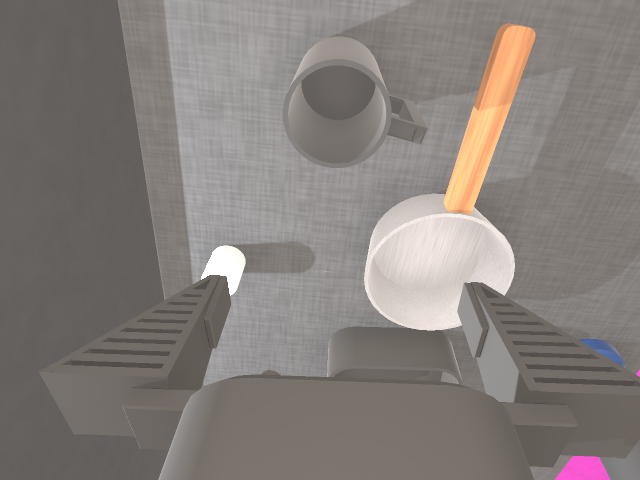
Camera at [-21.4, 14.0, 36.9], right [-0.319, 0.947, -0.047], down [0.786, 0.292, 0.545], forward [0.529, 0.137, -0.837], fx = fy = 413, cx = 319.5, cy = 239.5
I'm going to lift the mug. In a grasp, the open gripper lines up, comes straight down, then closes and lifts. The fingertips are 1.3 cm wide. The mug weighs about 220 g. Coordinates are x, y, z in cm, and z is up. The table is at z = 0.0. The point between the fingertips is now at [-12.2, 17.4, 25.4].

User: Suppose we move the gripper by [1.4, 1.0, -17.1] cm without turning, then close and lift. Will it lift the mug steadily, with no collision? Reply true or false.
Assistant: false
